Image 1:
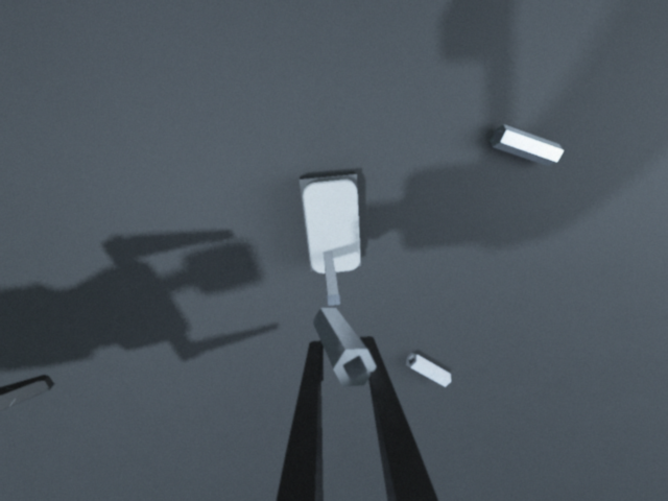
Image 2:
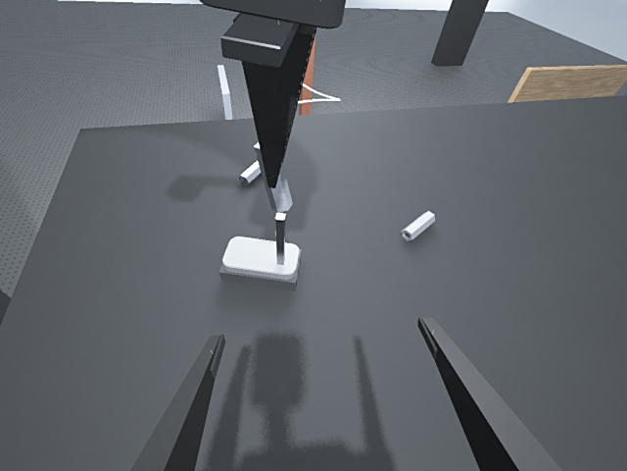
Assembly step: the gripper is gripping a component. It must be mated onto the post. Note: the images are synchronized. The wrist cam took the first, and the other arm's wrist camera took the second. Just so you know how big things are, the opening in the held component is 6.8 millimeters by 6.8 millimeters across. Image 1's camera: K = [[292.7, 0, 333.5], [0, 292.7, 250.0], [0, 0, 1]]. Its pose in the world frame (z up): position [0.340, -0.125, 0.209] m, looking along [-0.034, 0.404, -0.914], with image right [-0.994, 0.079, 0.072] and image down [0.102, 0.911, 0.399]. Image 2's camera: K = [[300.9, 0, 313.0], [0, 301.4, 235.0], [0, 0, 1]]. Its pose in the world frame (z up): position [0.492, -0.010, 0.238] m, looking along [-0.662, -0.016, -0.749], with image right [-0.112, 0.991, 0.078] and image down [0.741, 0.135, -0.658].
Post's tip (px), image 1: [333, 299]
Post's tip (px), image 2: [280, 216]
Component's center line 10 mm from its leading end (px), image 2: [278, 194]
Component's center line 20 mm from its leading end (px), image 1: [337, 337]

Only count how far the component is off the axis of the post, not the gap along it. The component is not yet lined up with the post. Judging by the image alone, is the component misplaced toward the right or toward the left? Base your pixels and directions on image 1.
Toward the left

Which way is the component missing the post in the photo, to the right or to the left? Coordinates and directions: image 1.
It's missing it to the left.

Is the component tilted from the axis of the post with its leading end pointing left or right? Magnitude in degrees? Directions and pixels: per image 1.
10.5° left

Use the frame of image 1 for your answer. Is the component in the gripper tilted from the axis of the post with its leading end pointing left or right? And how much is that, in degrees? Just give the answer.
10.5° left
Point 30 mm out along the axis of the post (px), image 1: [338, 338]
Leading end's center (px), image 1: [327, 320]
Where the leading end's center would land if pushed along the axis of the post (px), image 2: [282, 220]
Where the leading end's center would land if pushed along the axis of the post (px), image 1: [325, 304]
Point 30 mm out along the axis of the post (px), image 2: [280, 184]

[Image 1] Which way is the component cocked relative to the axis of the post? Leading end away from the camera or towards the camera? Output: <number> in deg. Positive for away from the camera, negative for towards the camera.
+15.7
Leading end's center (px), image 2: [282, 207]

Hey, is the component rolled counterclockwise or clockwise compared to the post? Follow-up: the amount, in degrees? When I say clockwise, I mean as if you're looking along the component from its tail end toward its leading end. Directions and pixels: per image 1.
19.0° counterclockwise

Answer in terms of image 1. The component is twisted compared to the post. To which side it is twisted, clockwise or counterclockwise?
Counterclockwise

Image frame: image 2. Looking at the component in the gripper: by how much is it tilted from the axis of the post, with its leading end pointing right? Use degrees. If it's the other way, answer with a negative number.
+13.3

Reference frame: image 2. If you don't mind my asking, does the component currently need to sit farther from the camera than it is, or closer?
farther

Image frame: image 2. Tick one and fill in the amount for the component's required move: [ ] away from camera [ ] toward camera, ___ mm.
Away from camera, 5 mm
